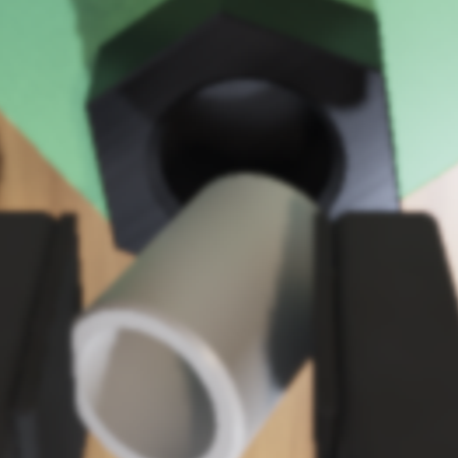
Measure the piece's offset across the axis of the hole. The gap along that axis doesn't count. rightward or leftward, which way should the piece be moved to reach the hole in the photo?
leftward
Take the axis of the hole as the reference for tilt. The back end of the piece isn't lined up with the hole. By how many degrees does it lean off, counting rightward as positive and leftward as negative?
-27°
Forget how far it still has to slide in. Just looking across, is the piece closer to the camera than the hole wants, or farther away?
farther away
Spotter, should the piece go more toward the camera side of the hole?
Yes
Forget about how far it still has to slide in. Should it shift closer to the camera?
Yes
